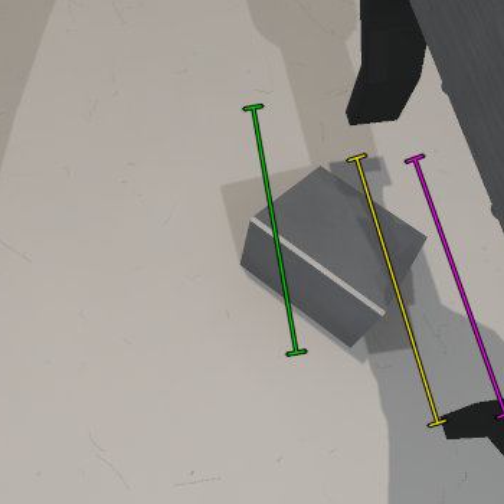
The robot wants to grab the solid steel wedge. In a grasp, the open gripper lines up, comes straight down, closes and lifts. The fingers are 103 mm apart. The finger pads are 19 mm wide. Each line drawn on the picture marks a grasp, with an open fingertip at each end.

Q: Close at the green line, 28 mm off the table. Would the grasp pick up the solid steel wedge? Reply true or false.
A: false
